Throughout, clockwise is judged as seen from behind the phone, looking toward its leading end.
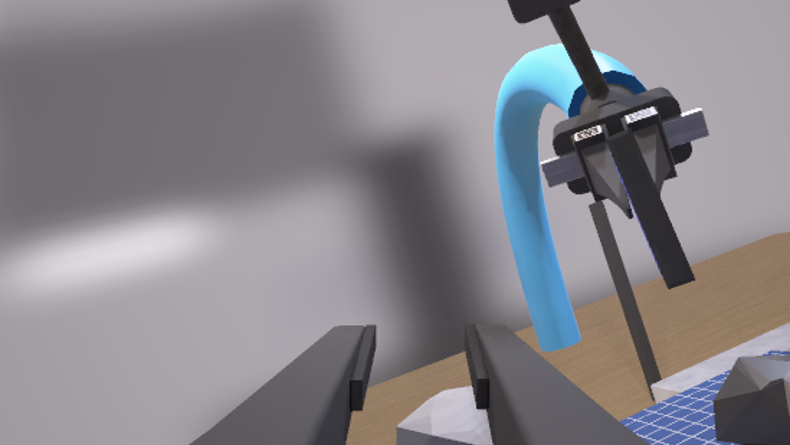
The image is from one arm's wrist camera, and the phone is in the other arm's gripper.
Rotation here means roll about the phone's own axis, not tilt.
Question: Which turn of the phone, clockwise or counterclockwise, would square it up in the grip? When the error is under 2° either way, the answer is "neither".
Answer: Counterclockwise

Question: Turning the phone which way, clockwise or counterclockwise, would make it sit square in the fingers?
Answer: Counterclockwise
